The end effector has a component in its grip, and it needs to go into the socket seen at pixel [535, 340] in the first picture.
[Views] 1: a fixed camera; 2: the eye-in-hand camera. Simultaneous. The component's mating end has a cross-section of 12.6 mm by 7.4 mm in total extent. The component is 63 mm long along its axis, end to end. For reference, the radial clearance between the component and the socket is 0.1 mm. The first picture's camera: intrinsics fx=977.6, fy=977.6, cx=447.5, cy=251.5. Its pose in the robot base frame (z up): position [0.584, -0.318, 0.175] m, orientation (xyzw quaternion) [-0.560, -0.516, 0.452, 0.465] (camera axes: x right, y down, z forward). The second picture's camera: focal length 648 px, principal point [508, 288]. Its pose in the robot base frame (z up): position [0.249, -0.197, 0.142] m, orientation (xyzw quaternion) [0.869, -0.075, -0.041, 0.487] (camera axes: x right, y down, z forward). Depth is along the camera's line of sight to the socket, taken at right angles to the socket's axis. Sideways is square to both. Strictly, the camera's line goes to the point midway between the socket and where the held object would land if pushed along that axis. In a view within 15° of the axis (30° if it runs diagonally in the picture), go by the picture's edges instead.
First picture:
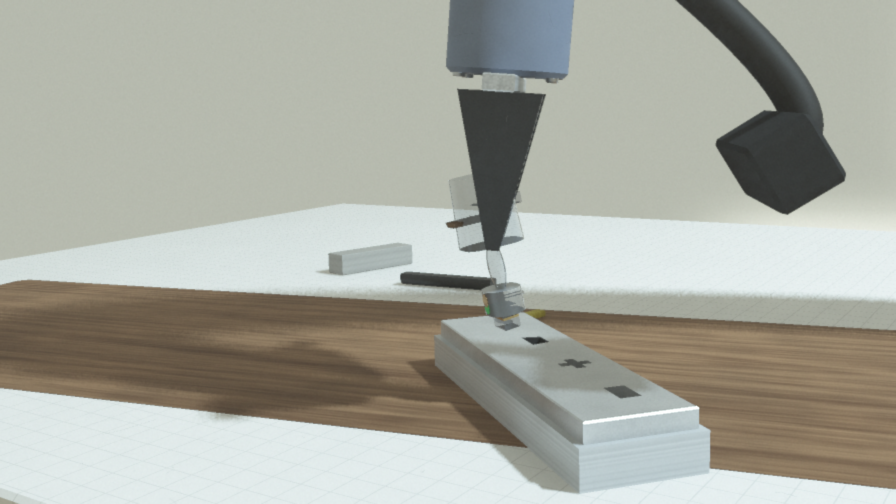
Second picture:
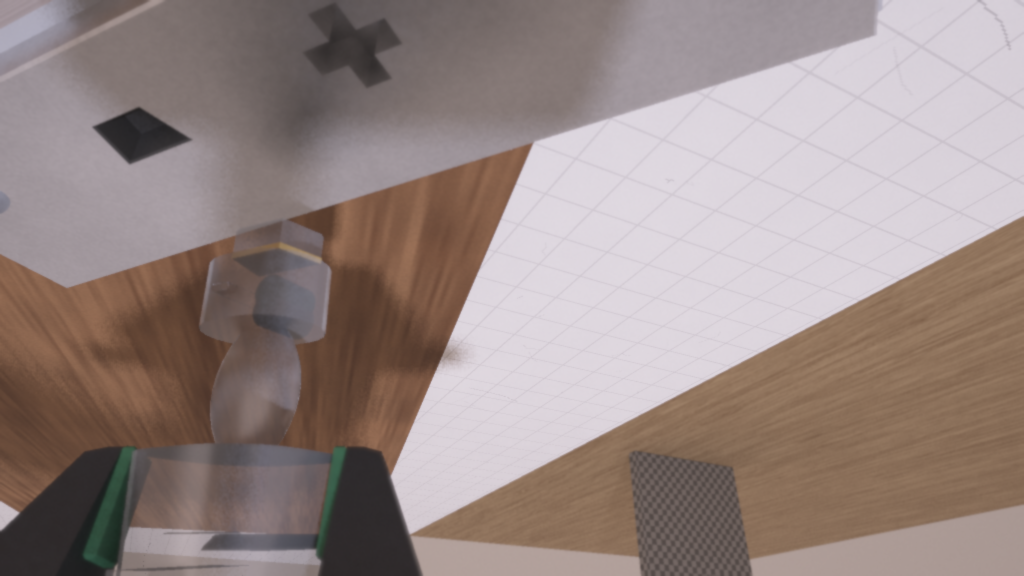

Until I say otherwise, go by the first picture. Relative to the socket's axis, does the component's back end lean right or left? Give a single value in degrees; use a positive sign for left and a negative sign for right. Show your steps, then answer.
Tip at [508, 326]
30 mm back along its center line: [493, 255]
If it were straight, that would be at [507, 253]
The difference has a component of 13.6 px left
At about 2.49 px/mm, that's 13.6 / 2.49 = 5.5 mm
Its back end leans asin(5.5 / 30) = 11° that way, so its tip points right
So: 11
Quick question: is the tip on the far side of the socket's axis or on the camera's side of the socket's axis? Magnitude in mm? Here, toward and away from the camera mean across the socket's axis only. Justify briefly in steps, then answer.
The first picture: tip at [508, 326], socket at [535, 340]
The second picture: tip at [276, 232], socket at [138, 135]
Let g be the gap along the axis, d the offset away from the first picture's camera, and s the offset to the right in the first picture
s ≈ -11.2 mm
In the first picture it looks 5.5 mm out along the axis: 0.97 g + 0.25 d = 5.5
In the second picture it looks 22.2 mm across the axis (right is positive): -0.76 d - 0.65 s = 22.2
Solving: g = 10.7 mm, d = -19.6 mm
So: 19.6 mm to the camera's side
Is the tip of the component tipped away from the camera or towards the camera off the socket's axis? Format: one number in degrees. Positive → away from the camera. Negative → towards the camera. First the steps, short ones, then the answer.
If it were straight, the component would be seen about 76° from end-on
It's seen about 77° from end-on
Its back end leans 77 - 76 = 1° away from the camera, so its tip points towards the camera
So: -1
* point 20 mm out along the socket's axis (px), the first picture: [535, 294]
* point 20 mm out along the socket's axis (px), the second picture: [95, 241]
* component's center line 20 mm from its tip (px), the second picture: [260, 354]
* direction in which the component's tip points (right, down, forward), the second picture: [-0.01, -0.93, 0.36]
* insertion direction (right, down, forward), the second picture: [0.00, -0.85, 0.52]
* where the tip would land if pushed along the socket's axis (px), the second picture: [288, 180]
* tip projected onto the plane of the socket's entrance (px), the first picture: [509, 352]
